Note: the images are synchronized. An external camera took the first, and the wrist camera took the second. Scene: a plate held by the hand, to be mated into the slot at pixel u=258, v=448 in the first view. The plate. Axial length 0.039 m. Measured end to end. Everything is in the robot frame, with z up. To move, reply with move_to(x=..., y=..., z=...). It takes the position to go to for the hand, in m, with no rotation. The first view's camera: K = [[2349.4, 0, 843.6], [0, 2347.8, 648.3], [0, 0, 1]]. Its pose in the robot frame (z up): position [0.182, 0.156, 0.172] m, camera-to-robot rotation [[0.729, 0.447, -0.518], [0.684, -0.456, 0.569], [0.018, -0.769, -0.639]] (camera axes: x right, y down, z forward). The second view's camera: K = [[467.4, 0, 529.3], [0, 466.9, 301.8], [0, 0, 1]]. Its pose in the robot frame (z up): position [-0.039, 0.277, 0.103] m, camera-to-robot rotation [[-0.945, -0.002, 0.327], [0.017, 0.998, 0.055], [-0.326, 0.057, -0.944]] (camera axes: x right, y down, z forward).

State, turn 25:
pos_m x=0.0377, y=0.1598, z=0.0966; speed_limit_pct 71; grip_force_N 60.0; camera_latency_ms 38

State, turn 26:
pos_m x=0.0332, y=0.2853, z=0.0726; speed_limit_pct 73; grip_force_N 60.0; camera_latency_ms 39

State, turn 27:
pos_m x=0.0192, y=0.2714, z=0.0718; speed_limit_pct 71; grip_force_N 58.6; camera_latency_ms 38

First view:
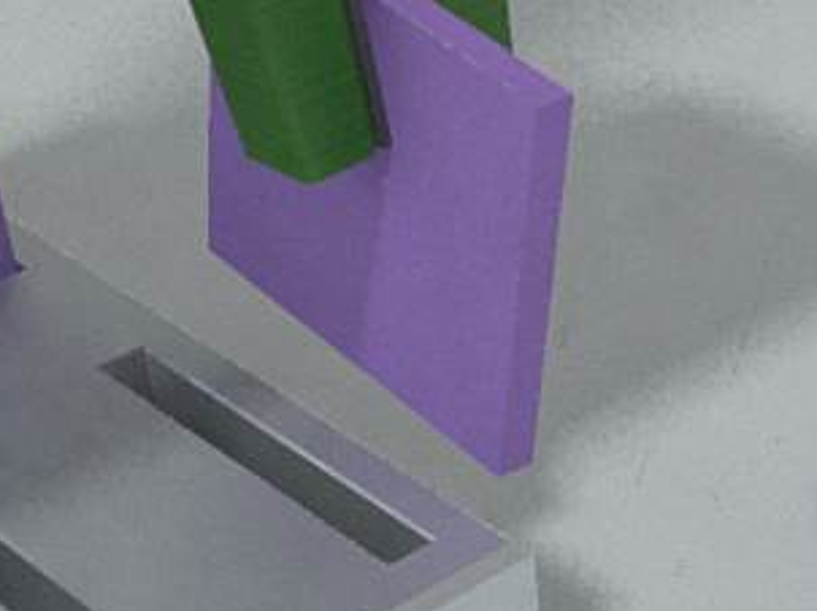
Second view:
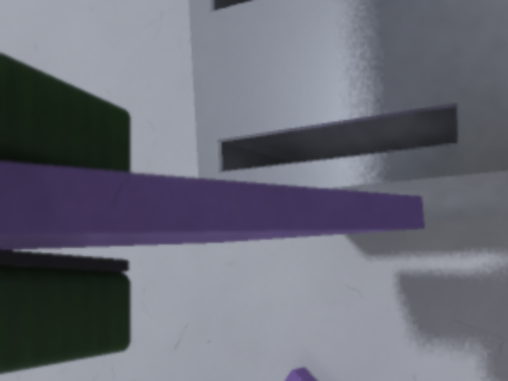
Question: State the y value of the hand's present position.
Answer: 0.2714

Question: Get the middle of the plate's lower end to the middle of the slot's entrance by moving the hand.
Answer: move_to(x=0.0191, y=0.2581, z=0.0671)

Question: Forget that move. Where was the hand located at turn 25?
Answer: x=0.0377, y=0.1598, z=0.0966
